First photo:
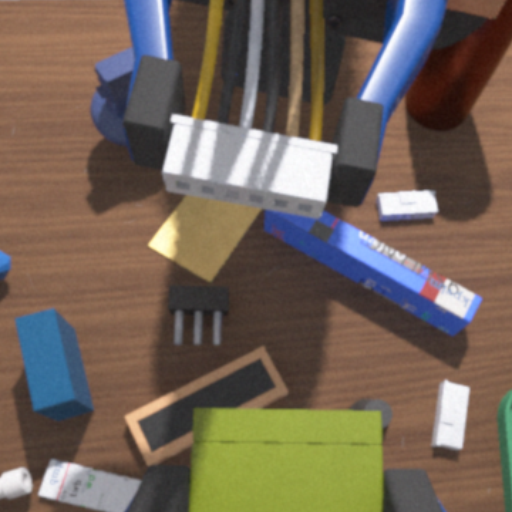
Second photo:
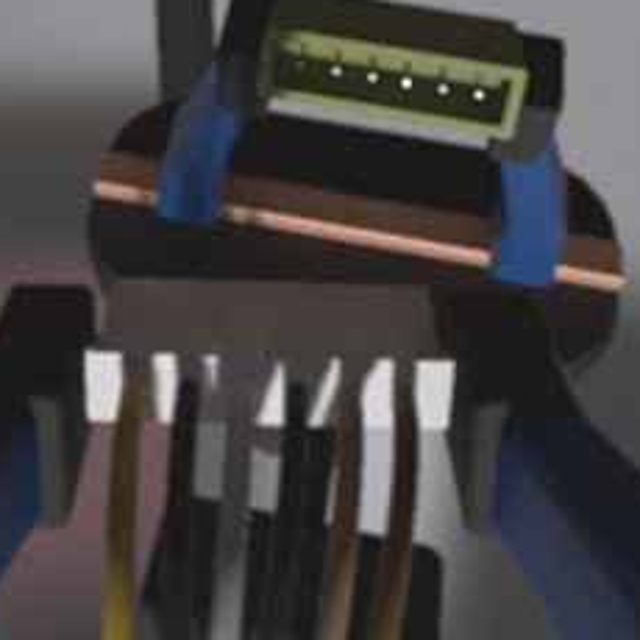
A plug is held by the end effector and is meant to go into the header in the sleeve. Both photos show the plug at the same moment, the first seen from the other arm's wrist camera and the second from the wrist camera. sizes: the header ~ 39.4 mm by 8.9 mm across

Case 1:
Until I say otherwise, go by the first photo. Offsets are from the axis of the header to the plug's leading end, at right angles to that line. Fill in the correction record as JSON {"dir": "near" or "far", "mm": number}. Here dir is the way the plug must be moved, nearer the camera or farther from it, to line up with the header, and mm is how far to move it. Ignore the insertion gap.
{"dir": "far", "mm": 10.7}
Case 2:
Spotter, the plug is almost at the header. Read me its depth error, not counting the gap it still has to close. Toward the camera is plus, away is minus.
+10.7 mm
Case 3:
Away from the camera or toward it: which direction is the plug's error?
Toward the camera.
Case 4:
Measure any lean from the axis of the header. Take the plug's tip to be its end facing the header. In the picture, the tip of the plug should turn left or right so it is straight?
right
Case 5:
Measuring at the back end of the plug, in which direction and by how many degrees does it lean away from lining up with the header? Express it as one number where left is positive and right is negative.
-8°
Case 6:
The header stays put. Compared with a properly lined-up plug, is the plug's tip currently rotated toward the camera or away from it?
The tip is rotated 3° toward the camera.
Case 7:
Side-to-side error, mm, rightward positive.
-11.8 mm
